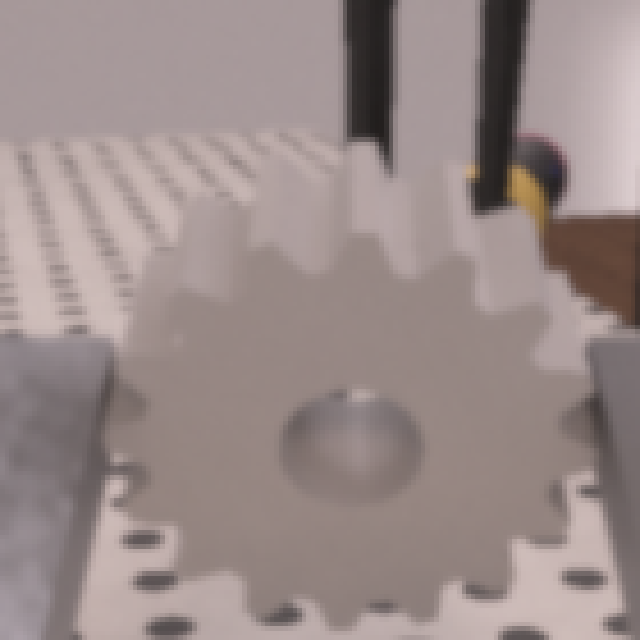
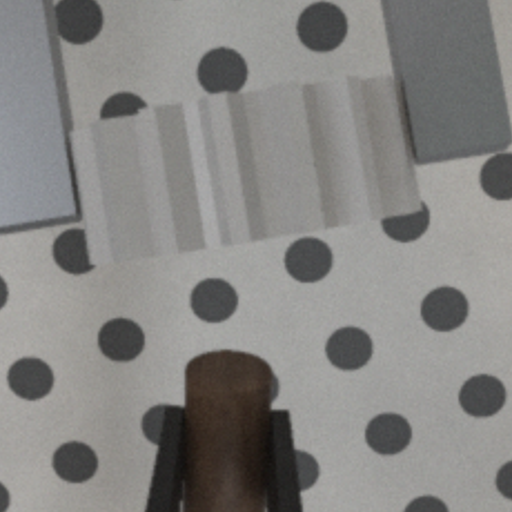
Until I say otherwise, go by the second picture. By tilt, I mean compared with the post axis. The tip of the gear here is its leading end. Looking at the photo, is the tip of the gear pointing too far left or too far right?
It's pointing too far right.
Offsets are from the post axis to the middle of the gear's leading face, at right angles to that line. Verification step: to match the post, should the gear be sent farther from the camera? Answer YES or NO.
NO
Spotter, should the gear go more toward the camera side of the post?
Yes
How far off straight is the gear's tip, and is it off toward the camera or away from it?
21°, toward the camera
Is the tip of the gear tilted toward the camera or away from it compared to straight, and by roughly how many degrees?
Toward the camera, 21°
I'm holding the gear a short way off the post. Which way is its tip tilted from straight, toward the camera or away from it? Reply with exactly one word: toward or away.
toward
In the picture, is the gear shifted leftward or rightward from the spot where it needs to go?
It's shifted rightward.
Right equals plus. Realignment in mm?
-3.1 mm
